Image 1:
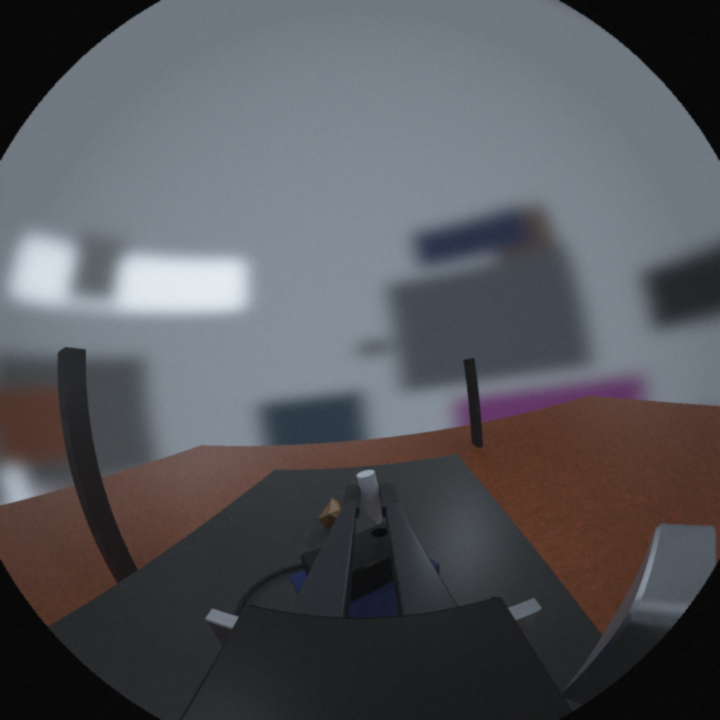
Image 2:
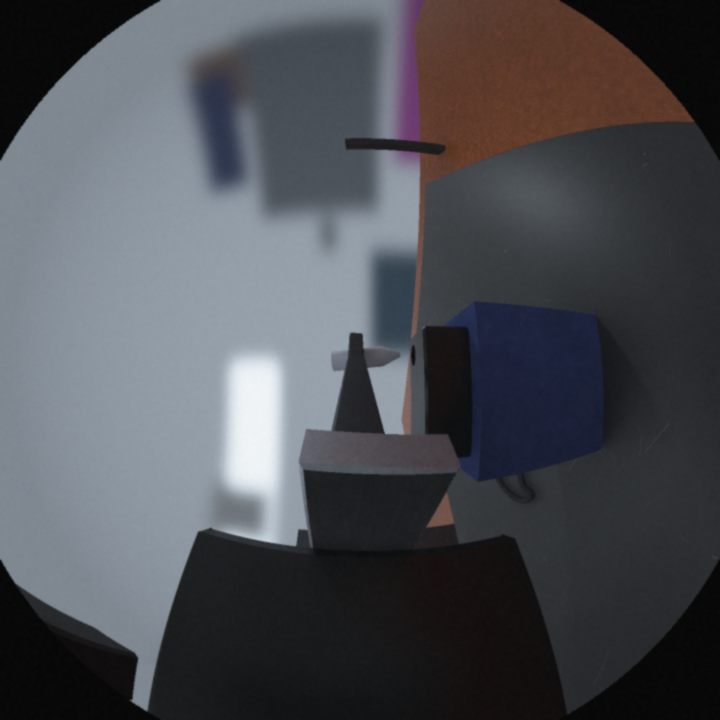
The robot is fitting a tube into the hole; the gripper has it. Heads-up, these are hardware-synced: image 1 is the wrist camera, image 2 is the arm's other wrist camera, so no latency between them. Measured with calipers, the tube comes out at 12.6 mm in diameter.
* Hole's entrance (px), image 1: (380, 532)
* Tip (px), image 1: (378, 522)
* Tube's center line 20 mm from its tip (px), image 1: (372, 500)
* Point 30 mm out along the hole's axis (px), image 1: (375, 499)
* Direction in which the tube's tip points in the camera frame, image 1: [0.23, 0.97, -0.08]
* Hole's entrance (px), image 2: (413, 355)
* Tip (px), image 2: (400, 354)
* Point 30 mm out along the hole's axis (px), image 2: (364, 355)
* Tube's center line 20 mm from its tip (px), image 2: (367, 357)
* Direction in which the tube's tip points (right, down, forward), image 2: [0.99, -0.10, -0.05]
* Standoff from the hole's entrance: 8 mm
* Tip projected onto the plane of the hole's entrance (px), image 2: (412, 354)
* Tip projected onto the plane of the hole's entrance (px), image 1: (379, 531)

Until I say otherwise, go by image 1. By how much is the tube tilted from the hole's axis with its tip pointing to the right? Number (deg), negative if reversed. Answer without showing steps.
6
